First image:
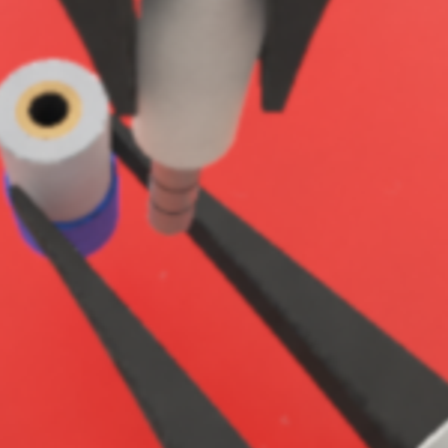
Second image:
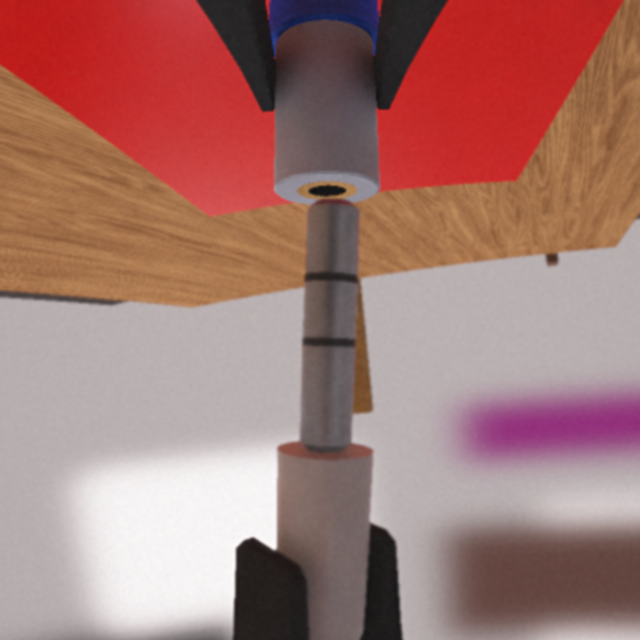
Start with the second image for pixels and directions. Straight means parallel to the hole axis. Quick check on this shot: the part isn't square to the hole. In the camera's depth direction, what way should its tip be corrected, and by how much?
Away from the camera, 2°
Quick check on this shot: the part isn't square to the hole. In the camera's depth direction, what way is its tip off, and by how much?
Toward the camera, 2°
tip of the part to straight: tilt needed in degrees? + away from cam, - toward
+2°
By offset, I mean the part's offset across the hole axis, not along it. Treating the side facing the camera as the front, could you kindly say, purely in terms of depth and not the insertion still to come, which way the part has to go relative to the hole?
Toward the back
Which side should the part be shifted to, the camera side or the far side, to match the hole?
The far side, 29 mm.
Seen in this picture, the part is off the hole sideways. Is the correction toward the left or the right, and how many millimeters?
Toward the left, 1 mm
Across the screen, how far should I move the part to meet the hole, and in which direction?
1 mm to the left
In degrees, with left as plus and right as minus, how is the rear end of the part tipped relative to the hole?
+3°
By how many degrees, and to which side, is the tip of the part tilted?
3° to the right
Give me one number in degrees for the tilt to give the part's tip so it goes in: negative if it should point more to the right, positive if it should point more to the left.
+3°
